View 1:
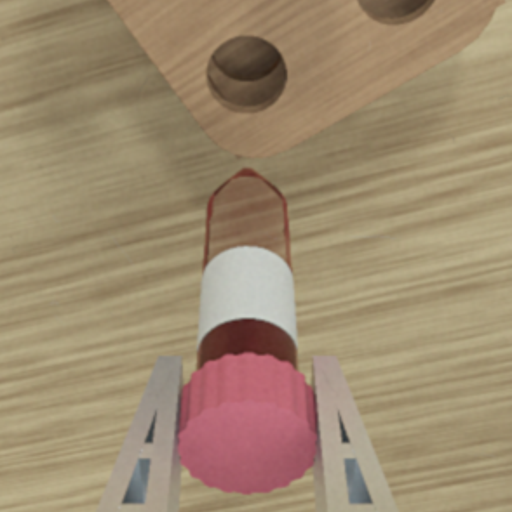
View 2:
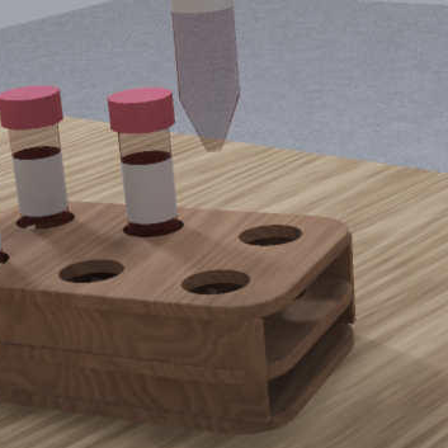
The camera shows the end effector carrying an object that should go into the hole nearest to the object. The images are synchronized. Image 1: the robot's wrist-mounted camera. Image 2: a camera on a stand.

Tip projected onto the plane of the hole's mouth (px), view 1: [247, 94]

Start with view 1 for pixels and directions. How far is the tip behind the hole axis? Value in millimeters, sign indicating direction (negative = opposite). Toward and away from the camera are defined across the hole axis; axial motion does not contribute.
5

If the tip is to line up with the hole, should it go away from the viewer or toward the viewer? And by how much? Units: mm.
5 mm toward
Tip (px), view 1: [247, 175]
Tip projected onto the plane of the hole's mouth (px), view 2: [225, 286]
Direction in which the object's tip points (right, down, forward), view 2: [0.09, 0.93, 0.37]

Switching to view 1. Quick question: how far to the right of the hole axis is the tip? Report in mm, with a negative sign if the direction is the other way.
0
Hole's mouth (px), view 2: [215, 281]
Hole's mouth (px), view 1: [246, 75]
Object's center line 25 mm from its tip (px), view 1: [247, 235]
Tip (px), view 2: [214, 150]
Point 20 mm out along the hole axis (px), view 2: [210, 221]
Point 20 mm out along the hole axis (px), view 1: [246, 109]
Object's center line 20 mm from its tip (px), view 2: [208, 84]

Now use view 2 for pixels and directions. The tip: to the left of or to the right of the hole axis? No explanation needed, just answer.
Right

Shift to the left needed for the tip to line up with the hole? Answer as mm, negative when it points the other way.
3

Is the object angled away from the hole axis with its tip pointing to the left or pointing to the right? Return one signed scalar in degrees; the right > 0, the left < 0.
0
